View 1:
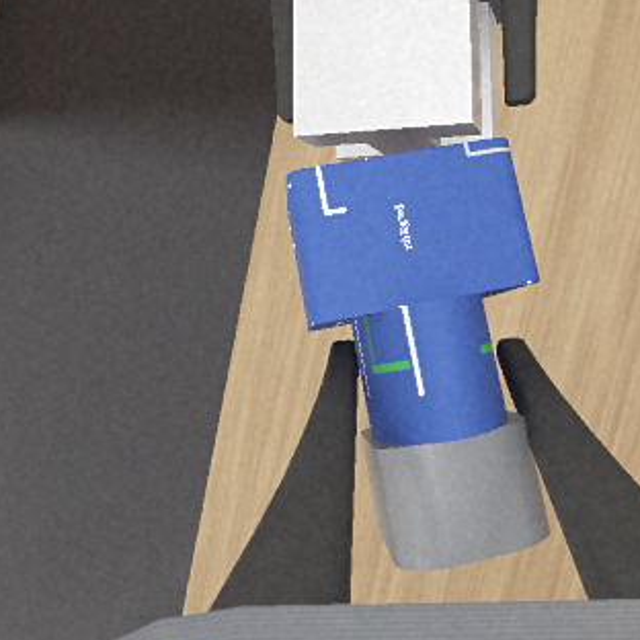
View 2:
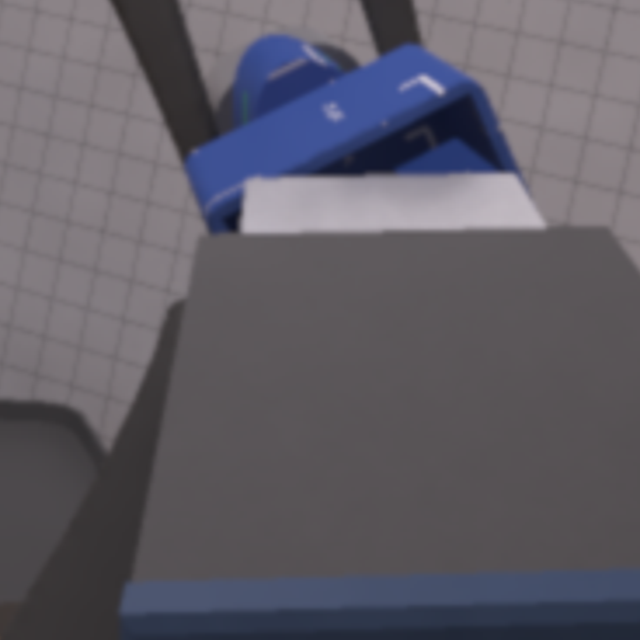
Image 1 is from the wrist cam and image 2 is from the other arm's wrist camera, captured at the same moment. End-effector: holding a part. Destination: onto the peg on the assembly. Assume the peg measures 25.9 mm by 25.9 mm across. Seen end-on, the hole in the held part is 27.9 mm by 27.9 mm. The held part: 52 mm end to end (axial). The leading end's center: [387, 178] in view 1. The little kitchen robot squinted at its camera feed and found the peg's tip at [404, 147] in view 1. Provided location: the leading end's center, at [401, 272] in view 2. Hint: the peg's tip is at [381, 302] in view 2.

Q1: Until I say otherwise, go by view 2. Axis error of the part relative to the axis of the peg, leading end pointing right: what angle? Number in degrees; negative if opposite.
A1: 11
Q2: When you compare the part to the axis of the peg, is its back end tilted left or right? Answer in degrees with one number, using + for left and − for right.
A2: 11
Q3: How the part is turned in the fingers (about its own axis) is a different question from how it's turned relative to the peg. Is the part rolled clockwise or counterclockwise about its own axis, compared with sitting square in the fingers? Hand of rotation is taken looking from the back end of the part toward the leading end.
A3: clockwise
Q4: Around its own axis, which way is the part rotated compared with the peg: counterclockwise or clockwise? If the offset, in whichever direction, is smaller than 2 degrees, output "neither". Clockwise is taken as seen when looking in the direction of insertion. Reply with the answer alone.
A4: clockwise
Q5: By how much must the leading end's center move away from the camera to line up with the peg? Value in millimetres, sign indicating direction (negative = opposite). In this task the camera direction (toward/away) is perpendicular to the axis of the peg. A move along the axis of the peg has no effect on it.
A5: 0.7
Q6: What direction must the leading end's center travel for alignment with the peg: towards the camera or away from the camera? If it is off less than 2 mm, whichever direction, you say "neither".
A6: neither
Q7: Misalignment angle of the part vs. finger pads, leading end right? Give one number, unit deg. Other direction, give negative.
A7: 10
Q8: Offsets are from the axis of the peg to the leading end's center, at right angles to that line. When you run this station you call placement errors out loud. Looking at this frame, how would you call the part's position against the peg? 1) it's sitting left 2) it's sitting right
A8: 2
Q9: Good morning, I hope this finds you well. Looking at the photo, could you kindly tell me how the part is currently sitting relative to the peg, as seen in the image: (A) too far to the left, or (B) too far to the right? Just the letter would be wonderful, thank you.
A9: B
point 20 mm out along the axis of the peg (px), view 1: [406, 277]
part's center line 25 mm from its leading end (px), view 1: [419, 341]
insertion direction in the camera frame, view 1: [-0.01, -0.99, 0.13]
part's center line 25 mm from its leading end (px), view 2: [345, 201]
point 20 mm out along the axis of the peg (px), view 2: [368, 234]
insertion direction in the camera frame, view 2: [0.02, 0.20, -0.98]
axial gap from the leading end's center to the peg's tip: 4.9 mm
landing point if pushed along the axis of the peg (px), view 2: [406, 290]
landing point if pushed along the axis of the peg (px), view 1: [386, 146]
